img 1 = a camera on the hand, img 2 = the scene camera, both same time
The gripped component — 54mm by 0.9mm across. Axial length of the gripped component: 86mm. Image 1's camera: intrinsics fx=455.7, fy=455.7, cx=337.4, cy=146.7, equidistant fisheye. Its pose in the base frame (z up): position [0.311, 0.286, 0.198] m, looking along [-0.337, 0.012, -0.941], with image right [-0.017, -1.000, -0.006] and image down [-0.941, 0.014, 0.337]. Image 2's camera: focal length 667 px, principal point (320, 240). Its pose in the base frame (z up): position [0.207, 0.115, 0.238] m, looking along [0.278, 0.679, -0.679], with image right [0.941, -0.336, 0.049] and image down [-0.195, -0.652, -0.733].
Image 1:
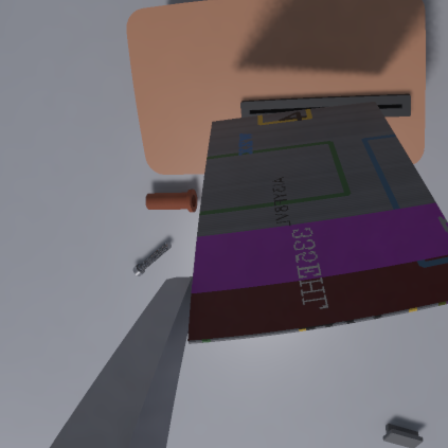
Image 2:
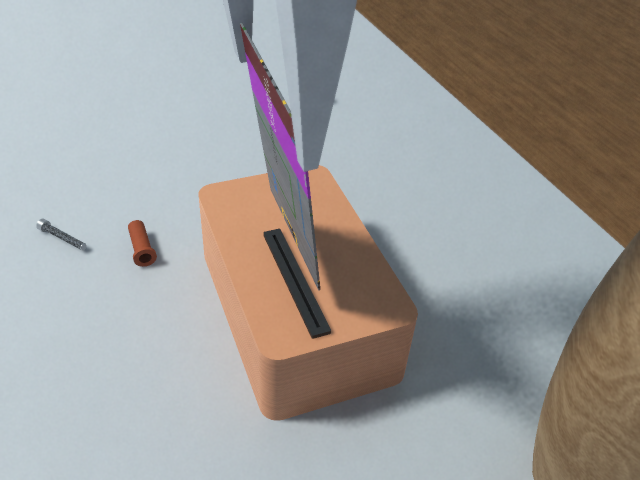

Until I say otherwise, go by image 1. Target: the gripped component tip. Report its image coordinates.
(294, 111)
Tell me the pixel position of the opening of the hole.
(325, 108)
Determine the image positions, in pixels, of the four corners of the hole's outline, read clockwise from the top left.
(252, 110), (399, 104), (399, 107), (252, 113)
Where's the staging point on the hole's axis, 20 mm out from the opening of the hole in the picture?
(323, 125)
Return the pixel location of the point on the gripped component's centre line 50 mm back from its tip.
(314, 202)
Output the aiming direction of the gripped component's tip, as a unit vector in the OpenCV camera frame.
[-0.18, -0.49, 0.86]
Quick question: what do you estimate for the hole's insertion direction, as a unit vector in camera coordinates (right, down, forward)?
[0.01, -0.34, 0.94]
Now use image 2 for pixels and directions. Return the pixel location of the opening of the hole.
(294, 277)
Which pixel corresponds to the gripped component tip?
(294, 237)
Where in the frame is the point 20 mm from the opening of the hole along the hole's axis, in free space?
(296, 241)
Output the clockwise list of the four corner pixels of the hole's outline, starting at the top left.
(273, 236), (276, 236), (319, 324), (316, 325)
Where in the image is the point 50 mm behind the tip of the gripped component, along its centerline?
(281, 155)
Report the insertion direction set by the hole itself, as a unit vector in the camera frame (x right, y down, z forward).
[-0.05, 0.73, 0.68]
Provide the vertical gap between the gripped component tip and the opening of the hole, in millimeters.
13.0 mm
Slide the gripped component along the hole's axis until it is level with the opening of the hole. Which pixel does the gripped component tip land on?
(293, 260)
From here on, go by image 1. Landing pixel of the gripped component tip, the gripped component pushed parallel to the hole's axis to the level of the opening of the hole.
(297, 102)
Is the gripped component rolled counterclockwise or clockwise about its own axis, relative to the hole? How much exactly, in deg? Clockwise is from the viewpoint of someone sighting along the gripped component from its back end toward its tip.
Counterclockwise, 1 deg
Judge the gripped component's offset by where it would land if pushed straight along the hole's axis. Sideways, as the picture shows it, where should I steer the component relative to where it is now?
Further right
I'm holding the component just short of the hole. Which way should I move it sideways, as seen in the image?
Right.
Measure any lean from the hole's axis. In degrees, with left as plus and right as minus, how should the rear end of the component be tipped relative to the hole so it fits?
+10°
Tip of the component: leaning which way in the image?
Left
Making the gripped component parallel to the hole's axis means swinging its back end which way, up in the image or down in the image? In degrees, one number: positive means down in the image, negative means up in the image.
-10
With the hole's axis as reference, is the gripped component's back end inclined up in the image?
No
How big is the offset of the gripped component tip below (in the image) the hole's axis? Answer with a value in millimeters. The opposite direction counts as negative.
-2.4
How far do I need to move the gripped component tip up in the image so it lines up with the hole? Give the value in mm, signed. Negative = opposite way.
-2.4
